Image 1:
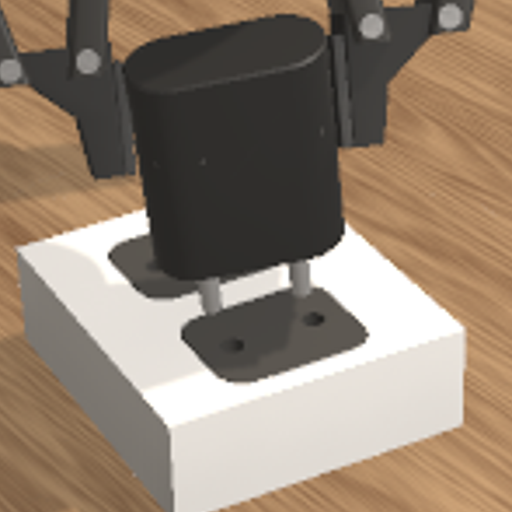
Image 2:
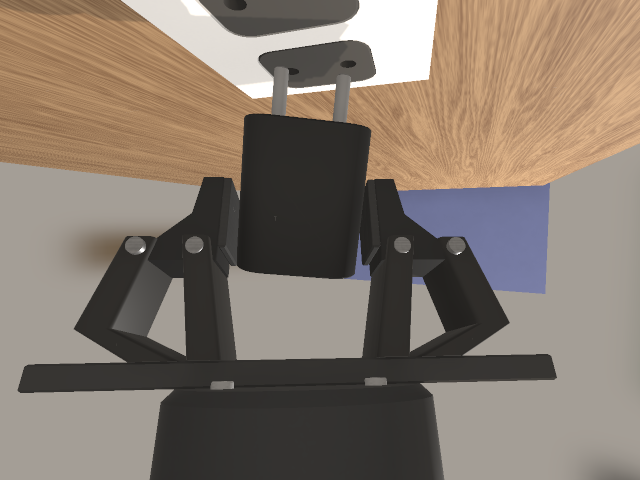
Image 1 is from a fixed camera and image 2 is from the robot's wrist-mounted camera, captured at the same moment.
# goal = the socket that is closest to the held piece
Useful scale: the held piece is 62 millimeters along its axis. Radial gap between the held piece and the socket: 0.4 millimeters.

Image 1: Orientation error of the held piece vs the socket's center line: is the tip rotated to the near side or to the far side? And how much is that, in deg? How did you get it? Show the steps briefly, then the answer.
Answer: If it were straight, the held piece would be seen about 57° from end-on
It's seen about 50° from end-on
Its tail end leans 57 - 50 = 7° to the near side, so its tip points to the far side
So: 7° to the far side
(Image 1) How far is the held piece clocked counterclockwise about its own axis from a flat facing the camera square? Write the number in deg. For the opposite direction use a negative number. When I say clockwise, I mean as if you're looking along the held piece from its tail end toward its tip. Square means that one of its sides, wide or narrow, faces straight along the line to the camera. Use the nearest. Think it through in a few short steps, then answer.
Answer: Across its tip, its midline runs from [202, 310] to [311, 289]
Square to the camera, that would run from [202, 307] to [312, 292]
So it's rolled about 5° counterclockwise
So: 5
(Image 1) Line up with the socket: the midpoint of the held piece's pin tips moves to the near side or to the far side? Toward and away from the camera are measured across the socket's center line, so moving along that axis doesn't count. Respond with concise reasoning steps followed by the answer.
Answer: Image 1: tip at [256, 300], socket at [272, 332]
Image 2: tip at [313, 71], socket at [319, 67]
Let g be the gap along the axis, d the offset away from image 1's camera, and s the offset to the right in image 1
s ≈ -3.1 mm
In image 1 it looks 6.8 mm out along the axis: 0.83 g + 0.55 d = 6.8
In image 2 it looks 1.0 mm out along the axis: 0.92 g - 0.39 d + 0.08 s = 1.0
Solving: g = 4.0 mm, d = 6.3 mm
So: Near side
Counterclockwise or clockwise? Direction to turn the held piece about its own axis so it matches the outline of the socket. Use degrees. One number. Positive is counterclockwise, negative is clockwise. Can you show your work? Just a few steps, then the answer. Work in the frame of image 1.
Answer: Across its tip, its midline runs from [202, 310] to [311, 289]
Matched to the socket, that would run from [208, 321] to [305, 279]
So it's rolled about 19° clockwise
So: 19
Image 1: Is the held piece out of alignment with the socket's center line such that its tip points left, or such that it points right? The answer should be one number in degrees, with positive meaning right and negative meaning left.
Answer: 4
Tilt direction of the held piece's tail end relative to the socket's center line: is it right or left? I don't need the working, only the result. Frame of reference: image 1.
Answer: Left
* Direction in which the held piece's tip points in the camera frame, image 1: [0.17, 0.72, 0.67]
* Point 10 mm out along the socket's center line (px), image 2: [319, 99]
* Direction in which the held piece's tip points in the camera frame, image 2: [0.10, -0.98, -0.17]
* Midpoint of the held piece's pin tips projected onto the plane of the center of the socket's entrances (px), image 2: [313, 57]
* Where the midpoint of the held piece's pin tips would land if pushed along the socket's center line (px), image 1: [257, 316]
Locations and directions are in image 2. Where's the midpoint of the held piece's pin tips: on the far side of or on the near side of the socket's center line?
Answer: Near side
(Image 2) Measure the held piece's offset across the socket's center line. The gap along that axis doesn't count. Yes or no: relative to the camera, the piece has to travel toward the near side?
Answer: No
